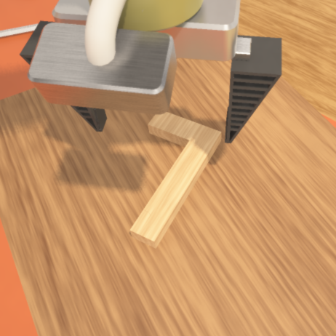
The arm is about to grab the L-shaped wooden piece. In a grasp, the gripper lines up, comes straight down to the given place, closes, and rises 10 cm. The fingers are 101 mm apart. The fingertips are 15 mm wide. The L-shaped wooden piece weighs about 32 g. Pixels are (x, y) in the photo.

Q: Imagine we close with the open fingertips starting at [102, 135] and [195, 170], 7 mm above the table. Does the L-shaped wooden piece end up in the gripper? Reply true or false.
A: false
